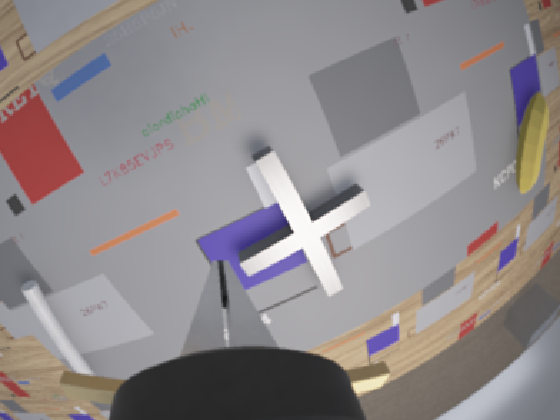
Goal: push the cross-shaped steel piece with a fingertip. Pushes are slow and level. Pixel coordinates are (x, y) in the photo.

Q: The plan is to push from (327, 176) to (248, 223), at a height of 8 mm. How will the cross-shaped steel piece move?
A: It slides, and turns counterclockwise by about 35° (seen from above).

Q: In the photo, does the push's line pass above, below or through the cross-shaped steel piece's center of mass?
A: Above it

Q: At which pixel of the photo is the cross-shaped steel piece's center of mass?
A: (304, 230)

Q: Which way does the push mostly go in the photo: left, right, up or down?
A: left
